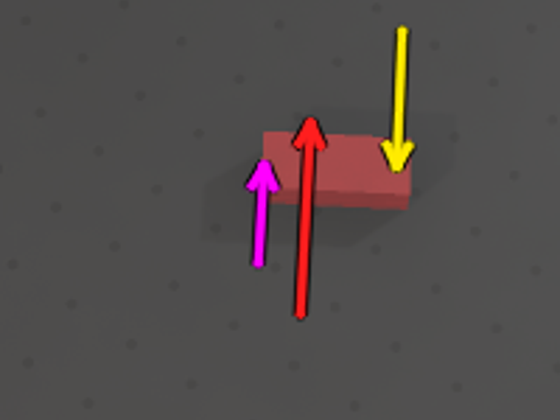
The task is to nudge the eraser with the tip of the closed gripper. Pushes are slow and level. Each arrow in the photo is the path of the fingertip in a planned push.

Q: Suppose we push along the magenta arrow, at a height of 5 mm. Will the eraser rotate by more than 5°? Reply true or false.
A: true
